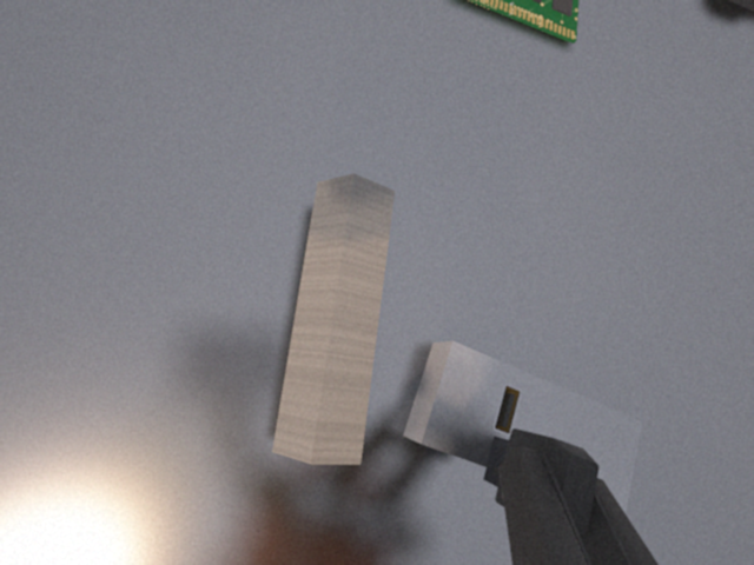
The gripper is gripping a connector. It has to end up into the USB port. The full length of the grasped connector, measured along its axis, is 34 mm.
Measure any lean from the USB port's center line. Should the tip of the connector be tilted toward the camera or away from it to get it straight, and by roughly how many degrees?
Toward the camera, 4°
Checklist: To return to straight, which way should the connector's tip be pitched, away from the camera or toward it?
The tip should be pitched 4° toward the camera.
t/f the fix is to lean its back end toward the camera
false
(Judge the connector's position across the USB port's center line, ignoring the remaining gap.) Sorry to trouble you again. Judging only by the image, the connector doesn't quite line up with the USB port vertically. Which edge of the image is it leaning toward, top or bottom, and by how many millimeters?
Bottom, 13.9 mm
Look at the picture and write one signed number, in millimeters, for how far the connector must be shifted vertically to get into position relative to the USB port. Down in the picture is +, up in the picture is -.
-13.9 mm
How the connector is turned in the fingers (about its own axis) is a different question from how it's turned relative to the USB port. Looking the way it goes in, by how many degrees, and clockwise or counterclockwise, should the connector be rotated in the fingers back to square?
It should be rotated 3° clockwise back to square.
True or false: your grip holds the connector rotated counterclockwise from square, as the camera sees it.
True
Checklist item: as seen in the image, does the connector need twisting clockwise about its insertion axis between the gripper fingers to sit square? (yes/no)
Yes
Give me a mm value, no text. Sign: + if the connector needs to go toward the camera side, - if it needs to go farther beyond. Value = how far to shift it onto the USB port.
-1.1
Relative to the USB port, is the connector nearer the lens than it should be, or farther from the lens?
Nearer
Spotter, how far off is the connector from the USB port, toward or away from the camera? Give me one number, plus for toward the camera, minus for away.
+1.1 mm
